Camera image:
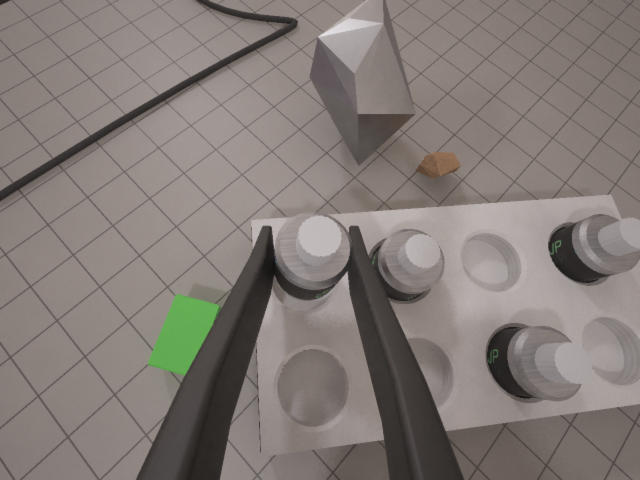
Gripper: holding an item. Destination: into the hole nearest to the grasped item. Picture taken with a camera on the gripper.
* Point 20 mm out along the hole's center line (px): (304, 267)
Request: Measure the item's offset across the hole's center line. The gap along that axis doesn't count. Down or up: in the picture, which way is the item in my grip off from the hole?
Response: up
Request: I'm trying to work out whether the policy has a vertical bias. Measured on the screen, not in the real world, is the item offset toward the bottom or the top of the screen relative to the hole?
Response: Top
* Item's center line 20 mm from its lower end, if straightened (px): (307, 257)
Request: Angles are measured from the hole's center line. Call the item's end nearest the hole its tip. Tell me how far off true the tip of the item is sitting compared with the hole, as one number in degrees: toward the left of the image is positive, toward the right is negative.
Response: 4.7°
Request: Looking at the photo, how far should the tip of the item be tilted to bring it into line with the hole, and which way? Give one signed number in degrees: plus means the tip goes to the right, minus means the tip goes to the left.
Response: 4.7°
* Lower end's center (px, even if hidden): (305, 269)
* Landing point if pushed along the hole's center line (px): (305, 274)
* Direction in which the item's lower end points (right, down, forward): [-0.15, 0.34, 0.93]
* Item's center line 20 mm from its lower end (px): (311, 257)
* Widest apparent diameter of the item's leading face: 56 px
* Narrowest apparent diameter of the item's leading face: 54 px
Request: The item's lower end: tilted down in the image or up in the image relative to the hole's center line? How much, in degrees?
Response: Down, 0.8°
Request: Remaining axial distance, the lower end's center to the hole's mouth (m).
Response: Can't tell exactly from nearly end-on: roughly 0.0000 to 0.0150 m. A look from the side would help.
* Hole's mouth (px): (303, 277)
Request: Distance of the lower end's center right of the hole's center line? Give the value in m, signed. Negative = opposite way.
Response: +0.0010
